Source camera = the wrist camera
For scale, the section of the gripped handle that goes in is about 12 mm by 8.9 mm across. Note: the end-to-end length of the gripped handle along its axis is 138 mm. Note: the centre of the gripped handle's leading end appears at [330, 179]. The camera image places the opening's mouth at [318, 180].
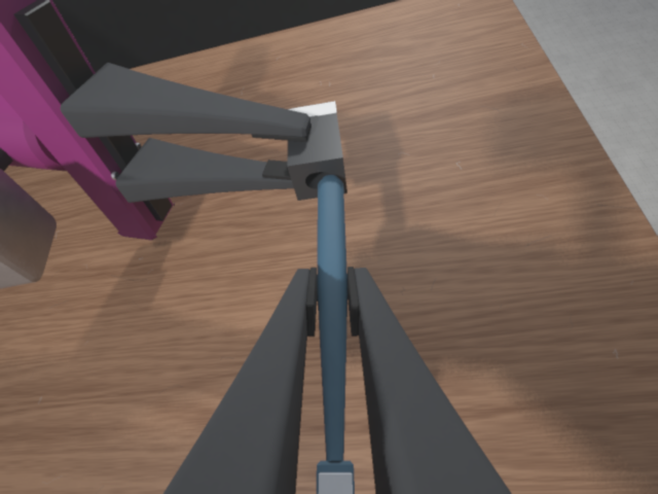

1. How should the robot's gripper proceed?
Tilt the gripped handle's tail end 4° to the right and 6° nearer to the camera, pivoting on its leading end. Twist it 7° anticlockwise, as seen from its tail end. Move the gripped handle 6 mm to the left and 1 mm further from the camera. Then push it straight in.
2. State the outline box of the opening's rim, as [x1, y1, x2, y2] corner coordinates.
[305, 171, 332, 188]
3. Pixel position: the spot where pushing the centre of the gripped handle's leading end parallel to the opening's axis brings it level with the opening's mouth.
[330, 177]
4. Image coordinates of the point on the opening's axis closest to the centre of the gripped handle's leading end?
[319, 182]
